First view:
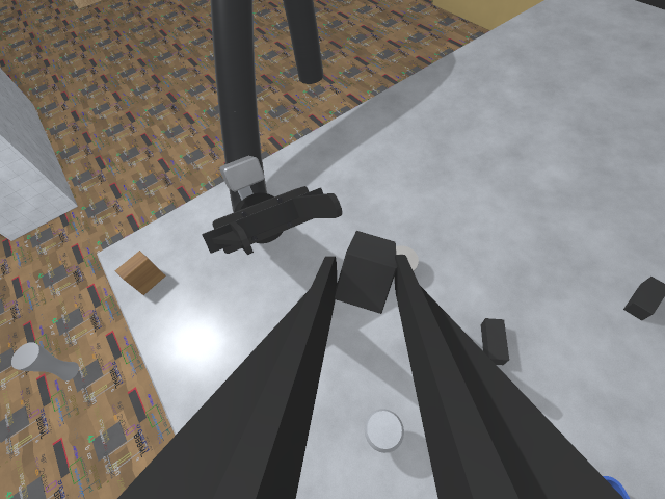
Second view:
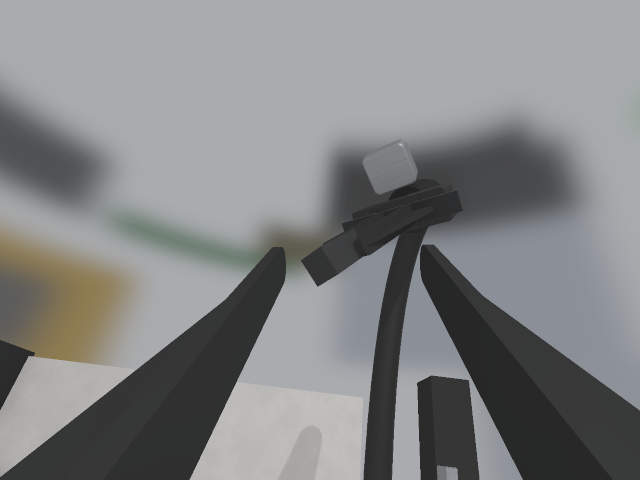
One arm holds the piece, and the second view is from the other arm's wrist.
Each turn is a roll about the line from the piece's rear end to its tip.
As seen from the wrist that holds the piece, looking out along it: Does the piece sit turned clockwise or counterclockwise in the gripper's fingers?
Clockwise
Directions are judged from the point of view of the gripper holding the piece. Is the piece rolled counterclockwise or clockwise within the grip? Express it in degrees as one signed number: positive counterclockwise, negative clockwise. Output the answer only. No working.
-17
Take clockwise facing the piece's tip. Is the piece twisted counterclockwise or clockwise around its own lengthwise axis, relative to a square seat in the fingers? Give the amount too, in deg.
17° counterclockwise
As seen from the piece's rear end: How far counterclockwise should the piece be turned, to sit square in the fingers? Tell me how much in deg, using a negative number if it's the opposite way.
+17
